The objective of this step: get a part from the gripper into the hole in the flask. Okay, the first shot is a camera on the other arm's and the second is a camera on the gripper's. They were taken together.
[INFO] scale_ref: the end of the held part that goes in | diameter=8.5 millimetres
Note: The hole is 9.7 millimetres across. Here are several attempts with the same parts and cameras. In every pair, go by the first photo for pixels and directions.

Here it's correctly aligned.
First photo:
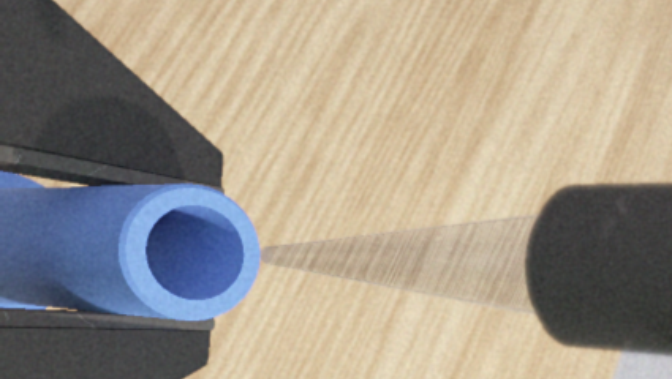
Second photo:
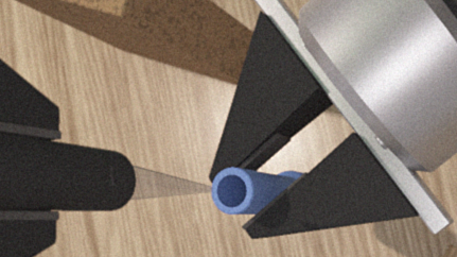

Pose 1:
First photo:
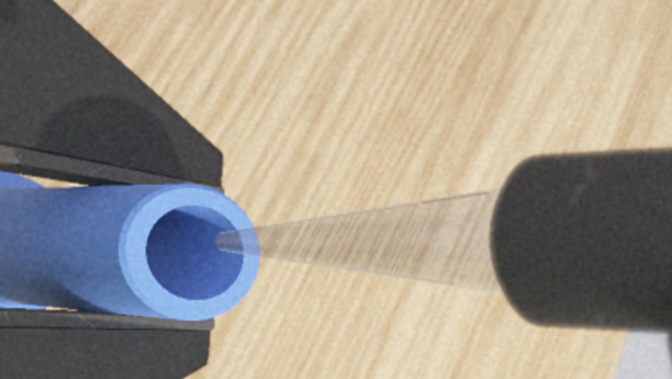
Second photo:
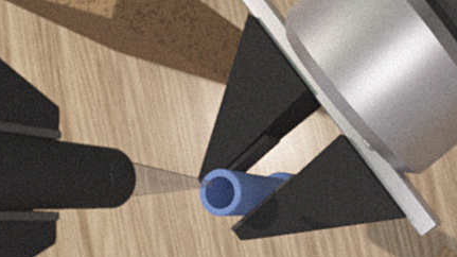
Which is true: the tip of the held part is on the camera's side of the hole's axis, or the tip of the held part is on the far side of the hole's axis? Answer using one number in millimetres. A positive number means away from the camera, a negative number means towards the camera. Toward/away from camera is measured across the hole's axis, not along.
-4.0
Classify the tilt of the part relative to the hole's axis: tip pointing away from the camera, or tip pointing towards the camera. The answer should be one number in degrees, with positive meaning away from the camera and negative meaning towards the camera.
-1
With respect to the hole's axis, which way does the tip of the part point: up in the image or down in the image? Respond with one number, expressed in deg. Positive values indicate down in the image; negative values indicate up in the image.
1
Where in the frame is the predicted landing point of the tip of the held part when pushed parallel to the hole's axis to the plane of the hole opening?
(155, 239)

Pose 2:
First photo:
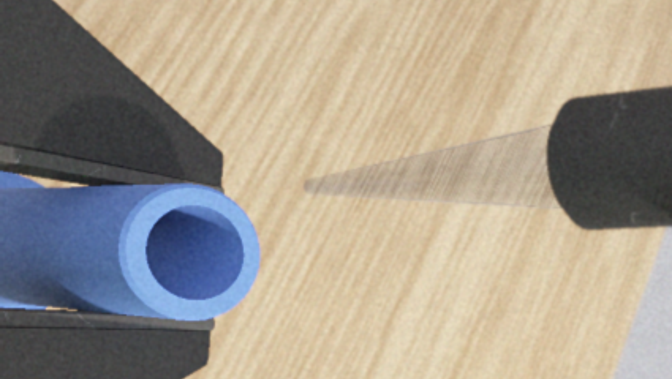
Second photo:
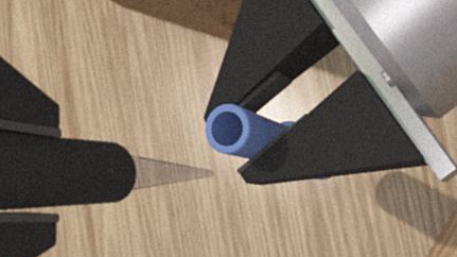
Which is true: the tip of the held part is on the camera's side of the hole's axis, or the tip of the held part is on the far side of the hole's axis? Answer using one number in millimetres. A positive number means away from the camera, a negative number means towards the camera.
10.8
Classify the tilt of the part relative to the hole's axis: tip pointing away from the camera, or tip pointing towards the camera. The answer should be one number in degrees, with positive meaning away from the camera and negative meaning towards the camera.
-3
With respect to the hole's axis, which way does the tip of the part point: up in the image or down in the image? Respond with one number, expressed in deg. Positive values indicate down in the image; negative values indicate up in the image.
3
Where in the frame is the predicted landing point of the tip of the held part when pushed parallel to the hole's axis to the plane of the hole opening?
(290, 187)

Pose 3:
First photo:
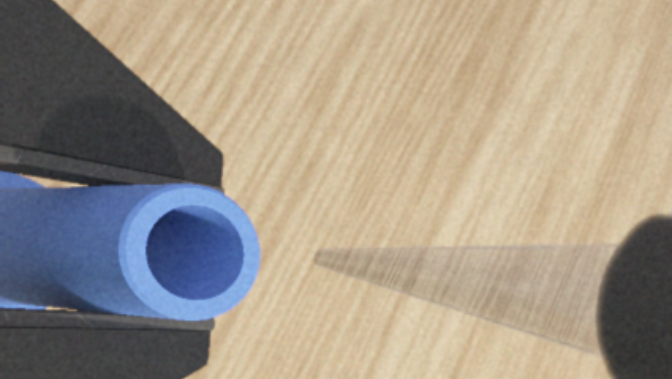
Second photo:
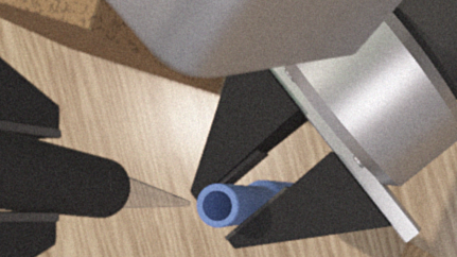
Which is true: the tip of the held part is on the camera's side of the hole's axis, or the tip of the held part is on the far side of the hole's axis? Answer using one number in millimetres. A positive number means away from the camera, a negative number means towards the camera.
-1.5
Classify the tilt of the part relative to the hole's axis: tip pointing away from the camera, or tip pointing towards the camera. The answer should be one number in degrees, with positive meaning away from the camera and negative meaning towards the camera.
4
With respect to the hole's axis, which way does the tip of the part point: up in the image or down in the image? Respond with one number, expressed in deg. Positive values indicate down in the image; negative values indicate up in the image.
-4
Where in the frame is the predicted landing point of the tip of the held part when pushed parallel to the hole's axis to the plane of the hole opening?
(182, 252)
